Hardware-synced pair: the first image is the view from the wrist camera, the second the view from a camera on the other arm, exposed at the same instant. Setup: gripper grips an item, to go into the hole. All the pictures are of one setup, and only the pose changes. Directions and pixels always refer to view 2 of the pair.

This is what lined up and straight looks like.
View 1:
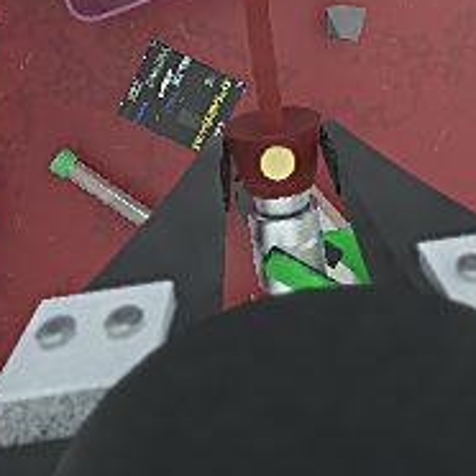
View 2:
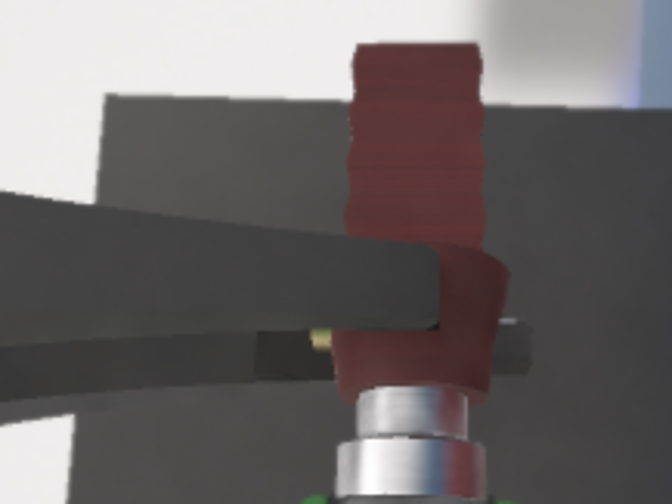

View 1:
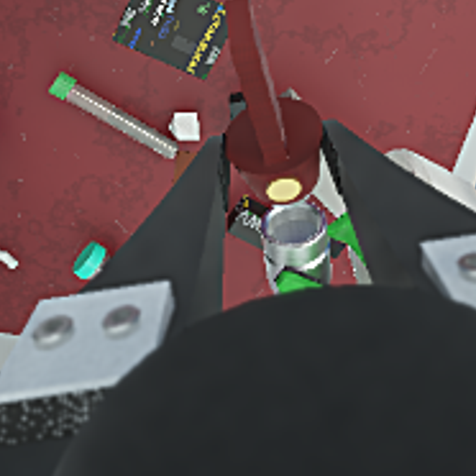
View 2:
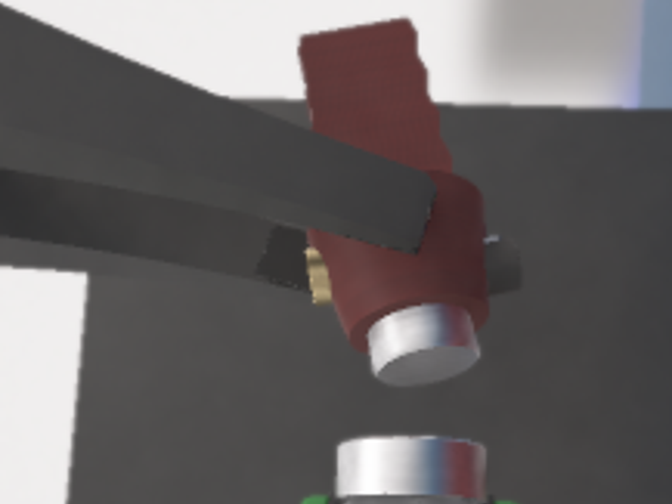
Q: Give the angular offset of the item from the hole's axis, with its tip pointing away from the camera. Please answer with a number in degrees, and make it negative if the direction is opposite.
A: -6
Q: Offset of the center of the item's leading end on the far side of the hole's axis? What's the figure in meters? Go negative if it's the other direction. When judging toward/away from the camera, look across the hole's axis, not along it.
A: 0.0000
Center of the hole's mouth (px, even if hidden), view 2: [412, 446]
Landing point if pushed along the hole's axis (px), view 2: [427, 447]

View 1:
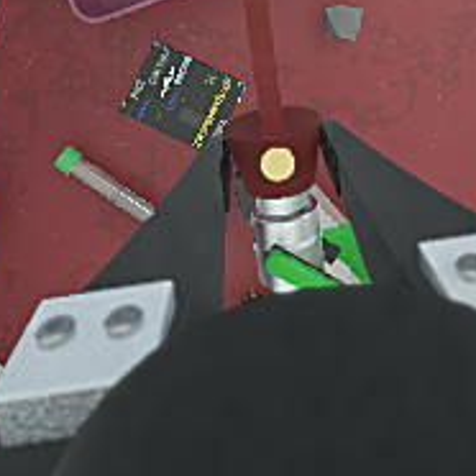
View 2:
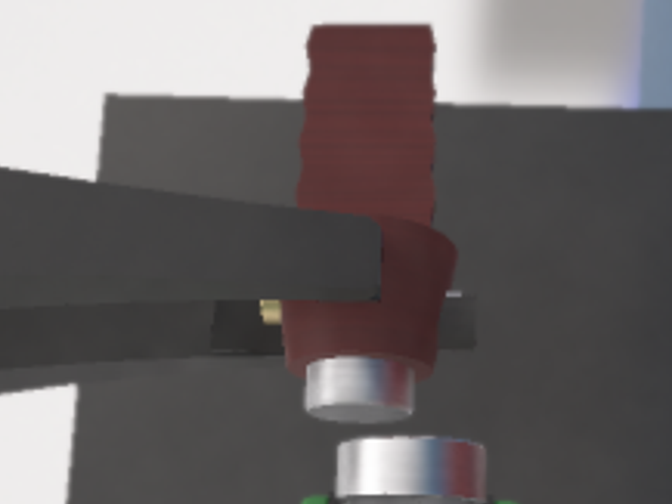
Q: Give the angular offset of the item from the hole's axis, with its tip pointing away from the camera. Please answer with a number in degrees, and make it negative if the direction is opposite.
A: 0
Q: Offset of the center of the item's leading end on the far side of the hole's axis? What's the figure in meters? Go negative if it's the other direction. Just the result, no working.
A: 0.0004
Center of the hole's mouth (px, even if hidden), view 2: [412, 446]
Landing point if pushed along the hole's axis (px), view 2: [357, 445]

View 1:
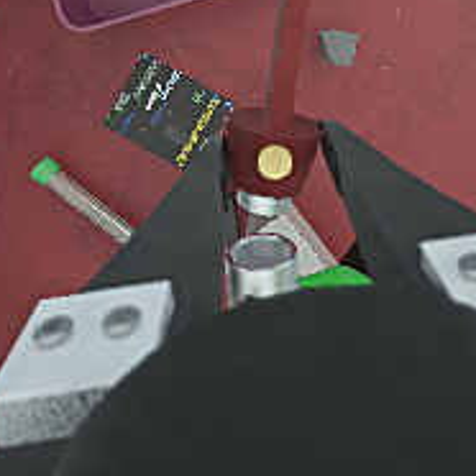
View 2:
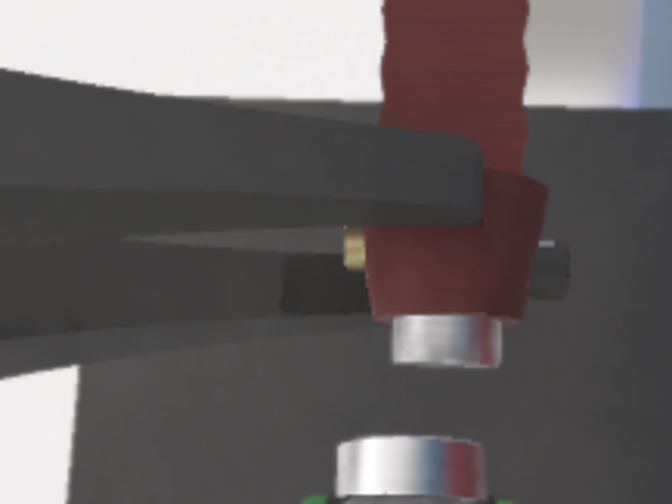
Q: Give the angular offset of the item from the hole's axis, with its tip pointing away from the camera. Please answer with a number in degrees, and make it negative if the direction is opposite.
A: 12
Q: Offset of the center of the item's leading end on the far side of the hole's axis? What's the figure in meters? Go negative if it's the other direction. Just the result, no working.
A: -0.0016
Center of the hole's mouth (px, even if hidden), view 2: [412, 446]
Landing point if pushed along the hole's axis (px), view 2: [445, 445]
